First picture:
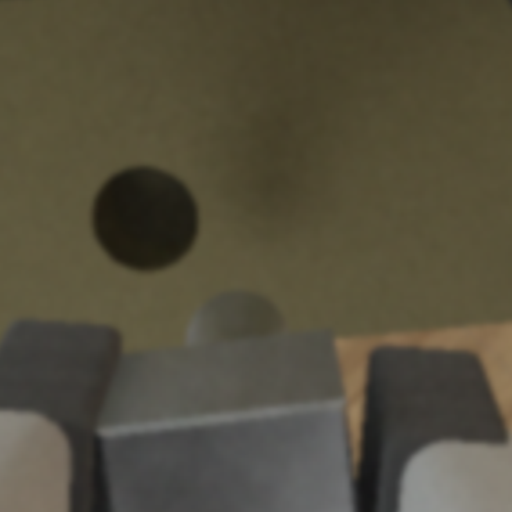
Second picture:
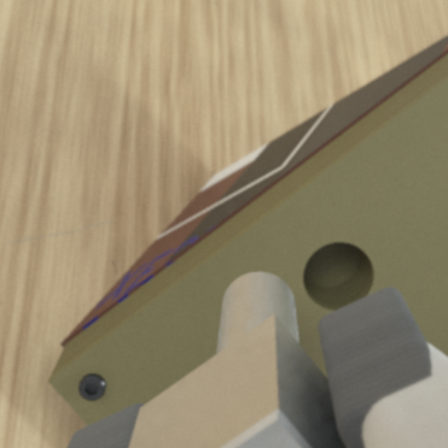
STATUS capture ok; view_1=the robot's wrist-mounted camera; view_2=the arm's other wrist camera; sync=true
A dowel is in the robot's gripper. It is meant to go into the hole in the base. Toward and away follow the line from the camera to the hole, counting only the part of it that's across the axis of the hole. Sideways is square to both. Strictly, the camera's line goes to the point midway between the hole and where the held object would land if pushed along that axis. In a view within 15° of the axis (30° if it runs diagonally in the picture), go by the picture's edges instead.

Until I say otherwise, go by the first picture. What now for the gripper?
Tilt the dowel's rear end 4 deg left and 3 deg away from the camera, pivoting on its tip. Move the dowel 15 mm left and 3 mm towards the camera. Then guide it straight in.
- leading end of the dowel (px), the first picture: (238, 340)
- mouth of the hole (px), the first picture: (145, 219)
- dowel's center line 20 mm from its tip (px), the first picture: (237, 400)
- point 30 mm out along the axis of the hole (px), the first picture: (98, 288)
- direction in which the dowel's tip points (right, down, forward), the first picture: [-0.04, -0.24, 0.97]
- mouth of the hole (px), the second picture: (338, 276)
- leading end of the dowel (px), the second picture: (258, 305)
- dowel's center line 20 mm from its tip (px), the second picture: (258, 370)
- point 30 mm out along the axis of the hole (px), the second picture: (375, 343)
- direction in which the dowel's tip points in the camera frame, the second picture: [-0.02, -0.23, 0.97]
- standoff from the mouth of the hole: 18 mm
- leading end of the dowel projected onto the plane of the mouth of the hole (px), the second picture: (252, 271)
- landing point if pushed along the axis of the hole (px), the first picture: (252, 295)
